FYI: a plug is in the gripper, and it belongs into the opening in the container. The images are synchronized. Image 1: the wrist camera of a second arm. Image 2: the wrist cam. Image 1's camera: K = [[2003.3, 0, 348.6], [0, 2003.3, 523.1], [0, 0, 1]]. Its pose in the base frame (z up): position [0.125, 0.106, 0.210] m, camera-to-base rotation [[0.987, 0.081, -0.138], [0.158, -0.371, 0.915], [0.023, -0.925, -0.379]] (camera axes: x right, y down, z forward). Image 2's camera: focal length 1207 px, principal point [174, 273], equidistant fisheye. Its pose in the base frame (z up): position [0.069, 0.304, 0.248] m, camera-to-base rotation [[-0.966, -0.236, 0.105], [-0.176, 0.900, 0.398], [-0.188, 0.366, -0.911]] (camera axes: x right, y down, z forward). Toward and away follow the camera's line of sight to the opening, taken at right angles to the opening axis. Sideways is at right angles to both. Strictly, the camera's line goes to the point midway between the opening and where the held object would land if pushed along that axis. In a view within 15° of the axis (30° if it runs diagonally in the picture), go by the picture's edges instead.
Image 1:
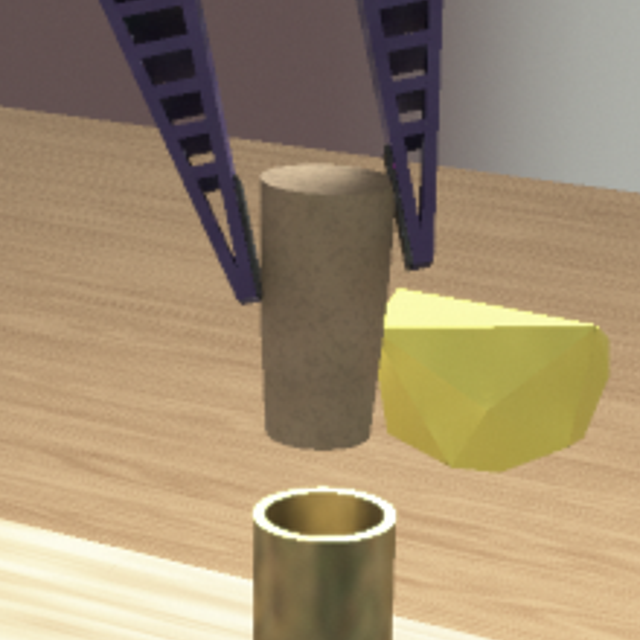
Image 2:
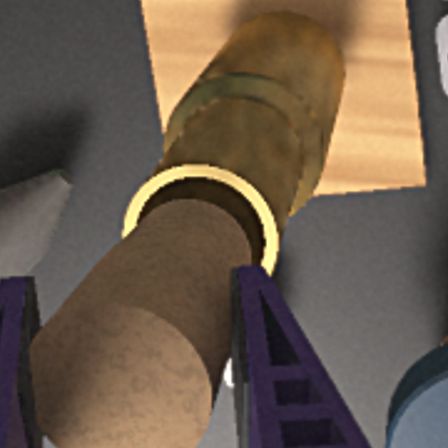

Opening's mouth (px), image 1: [324, 513]
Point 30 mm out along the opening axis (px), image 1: [328, 305]
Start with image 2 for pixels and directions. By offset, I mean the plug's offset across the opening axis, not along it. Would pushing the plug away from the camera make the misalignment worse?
No
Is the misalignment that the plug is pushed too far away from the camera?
No
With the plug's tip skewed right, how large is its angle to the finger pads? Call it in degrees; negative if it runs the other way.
13
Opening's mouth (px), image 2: [199, 239]
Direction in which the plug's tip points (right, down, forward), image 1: [-0.05, 0.93, 0.38]
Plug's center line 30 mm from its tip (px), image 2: [128, 369]
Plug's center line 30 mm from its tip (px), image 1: [327, 214]
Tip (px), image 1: [317, 432]
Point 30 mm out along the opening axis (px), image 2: [151, 337]
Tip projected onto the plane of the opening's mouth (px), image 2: [209, 220]
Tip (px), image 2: [191, 256]
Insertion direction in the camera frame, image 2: [0.19, -0.37, 0.91]
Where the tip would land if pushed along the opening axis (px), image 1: [316, 521]
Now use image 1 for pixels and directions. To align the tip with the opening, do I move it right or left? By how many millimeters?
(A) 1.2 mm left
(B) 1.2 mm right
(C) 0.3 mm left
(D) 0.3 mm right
B
